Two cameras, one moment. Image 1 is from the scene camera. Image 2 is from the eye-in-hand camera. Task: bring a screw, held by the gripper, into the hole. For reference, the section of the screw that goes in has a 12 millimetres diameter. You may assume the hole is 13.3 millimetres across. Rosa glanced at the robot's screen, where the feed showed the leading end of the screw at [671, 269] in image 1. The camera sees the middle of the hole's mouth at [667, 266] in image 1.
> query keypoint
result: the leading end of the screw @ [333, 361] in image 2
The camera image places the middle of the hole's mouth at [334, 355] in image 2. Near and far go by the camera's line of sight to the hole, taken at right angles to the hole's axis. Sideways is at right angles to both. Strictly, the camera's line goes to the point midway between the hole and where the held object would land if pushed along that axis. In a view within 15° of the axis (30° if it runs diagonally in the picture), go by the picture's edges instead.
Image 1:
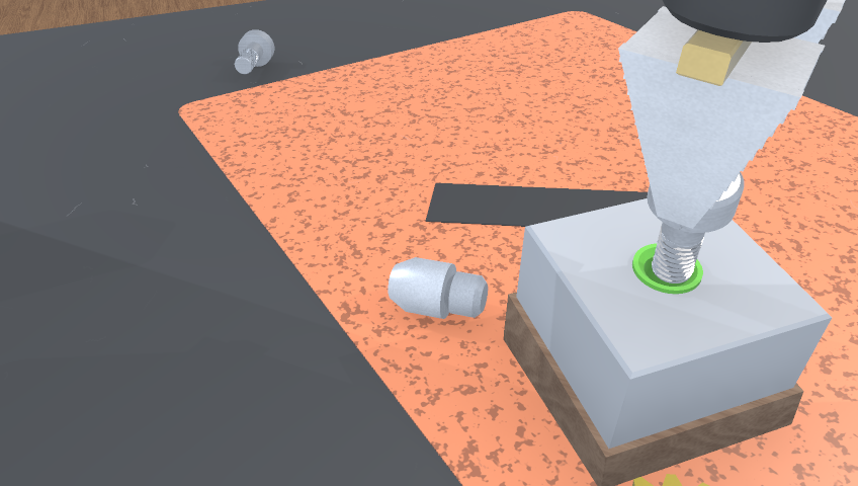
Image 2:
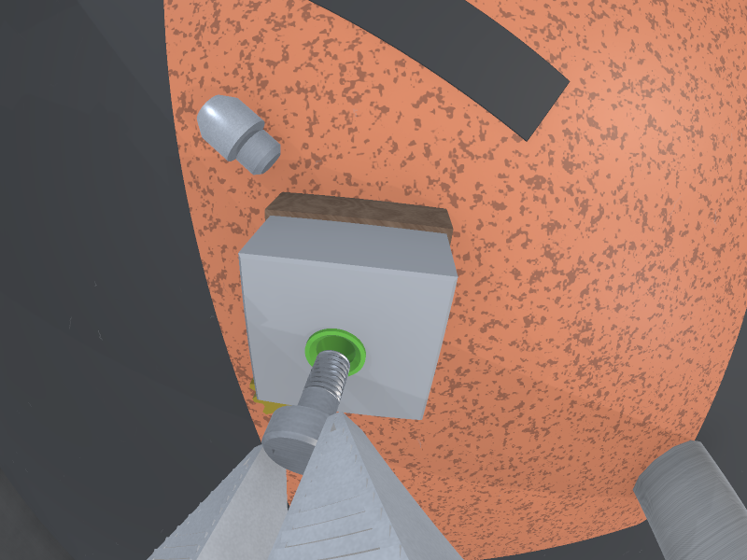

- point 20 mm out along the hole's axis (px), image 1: [684, 214]
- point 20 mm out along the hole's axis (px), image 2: [325, 400]
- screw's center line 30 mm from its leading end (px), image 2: [307, 436]
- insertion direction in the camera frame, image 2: [0.05, -0.50, 0.87]
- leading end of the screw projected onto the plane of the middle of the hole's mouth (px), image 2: [333, 360]
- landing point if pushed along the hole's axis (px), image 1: [671, 271]
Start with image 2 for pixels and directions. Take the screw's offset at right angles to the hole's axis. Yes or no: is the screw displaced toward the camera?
No
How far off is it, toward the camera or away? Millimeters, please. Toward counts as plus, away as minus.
-2.2 mm
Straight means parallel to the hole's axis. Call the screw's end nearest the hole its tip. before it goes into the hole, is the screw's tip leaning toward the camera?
yes
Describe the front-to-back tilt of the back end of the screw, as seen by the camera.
Leaning away from the camera
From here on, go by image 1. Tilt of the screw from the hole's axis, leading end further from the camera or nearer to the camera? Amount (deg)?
further, 7°
